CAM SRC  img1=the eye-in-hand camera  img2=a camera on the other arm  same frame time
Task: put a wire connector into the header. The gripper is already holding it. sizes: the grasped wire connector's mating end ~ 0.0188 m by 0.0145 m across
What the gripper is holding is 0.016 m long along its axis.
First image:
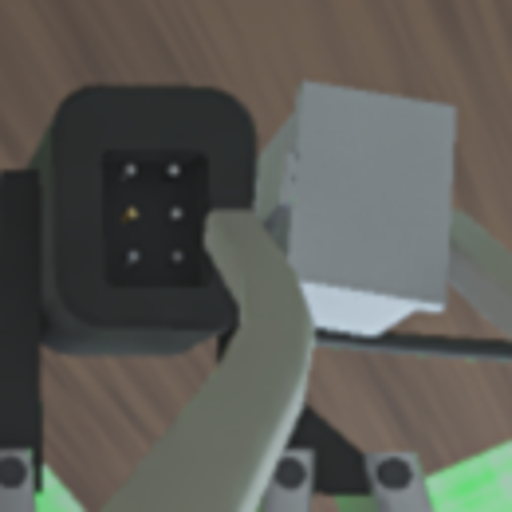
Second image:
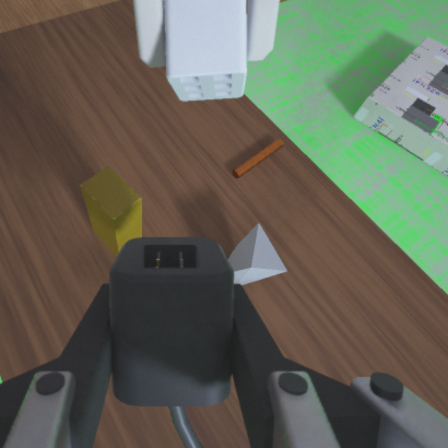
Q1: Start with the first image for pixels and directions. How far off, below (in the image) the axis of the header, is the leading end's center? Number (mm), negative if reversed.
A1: +11.1
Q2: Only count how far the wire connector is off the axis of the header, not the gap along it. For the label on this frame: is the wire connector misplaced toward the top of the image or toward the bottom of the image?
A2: Bottom
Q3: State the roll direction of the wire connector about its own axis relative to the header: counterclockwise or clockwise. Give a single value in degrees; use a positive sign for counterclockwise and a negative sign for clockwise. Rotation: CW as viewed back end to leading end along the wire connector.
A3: -10
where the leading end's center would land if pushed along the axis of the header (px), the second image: (205, 270)
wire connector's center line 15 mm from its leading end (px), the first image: (368, 195)
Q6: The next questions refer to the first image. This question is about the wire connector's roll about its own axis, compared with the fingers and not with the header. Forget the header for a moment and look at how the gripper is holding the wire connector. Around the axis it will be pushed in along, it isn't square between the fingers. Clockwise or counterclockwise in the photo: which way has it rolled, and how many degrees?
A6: clockwise, 9 degrees
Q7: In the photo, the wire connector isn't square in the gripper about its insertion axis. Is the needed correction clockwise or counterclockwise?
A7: Counterclockwise
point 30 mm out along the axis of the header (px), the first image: (217, 159)
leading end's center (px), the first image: (319, 240)
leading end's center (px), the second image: (208, 88)
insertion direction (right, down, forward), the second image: [0.00, 0.99, 0.14]
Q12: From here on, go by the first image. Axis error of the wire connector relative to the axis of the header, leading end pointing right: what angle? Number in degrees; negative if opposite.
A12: +1
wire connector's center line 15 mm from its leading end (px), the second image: (207, 13)
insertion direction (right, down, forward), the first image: [-0.07, 0.22, 0.97]
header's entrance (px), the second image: (169, 255)
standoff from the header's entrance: 38.8 mm
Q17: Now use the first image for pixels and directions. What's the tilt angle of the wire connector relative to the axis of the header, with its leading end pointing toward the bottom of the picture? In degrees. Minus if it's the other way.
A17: +5
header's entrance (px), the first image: (156, 218)
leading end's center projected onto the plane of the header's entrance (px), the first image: (219, 300)
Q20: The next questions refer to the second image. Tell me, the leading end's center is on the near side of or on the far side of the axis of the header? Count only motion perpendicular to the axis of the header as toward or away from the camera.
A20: near side
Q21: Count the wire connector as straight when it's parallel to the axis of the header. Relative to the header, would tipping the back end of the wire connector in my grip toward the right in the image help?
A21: Yes
